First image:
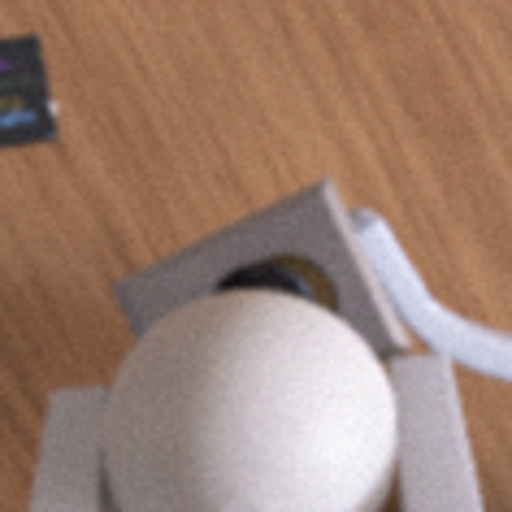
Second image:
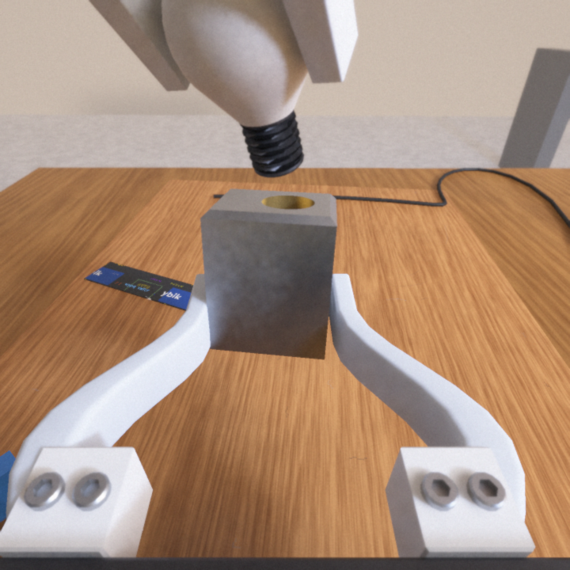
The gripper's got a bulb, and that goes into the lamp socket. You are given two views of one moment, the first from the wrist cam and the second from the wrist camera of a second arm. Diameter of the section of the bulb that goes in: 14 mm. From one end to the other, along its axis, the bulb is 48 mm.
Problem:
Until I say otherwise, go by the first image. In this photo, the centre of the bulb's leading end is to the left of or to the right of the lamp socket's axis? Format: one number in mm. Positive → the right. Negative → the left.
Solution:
-3.1
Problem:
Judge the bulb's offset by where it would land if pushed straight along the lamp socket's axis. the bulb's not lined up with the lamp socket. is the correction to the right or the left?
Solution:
to the right
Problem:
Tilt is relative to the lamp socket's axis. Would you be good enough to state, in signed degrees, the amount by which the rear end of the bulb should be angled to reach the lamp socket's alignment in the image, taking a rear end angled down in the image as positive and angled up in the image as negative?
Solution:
-25°
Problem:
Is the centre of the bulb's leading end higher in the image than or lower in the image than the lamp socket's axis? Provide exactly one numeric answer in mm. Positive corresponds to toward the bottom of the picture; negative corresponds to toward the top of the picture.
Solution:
0.3
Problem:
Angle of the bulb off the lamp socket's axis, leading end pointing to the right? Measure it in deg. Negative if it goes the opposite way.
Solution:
1
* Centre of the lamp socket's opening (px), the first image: (286, 306)
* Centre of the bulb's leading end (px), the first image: (261, 308)
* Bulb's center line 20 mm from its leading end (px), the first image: (255, 382)
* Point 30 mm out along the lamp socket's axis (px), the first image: (283, 306)
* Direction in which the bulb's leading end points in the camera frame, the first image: [0.00, -0.47, 0.88]
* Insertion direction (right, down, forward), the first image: [-0.01, -0.05, 1.00]
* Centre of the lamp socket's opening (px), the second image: (288, 201)
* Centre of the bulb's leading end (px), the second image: (278, 163)
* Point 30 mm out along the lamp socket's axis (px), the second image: (292, 76)
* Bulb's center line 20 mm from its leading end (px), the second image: (259, 85)
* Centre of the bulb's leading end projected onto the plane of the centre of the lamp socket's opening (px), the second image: (278, 200)
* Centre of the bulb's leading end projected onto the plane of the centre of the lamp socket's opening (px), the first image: (263, 308)
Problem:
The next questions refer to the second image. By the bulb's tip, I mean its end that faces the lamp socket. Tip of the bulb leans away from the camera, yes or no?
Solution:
Yes
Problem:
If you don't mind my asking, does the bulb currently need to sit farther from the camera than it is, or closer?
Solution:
closer
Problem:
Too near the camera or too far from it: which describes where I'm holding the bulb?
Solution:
Too far from it.
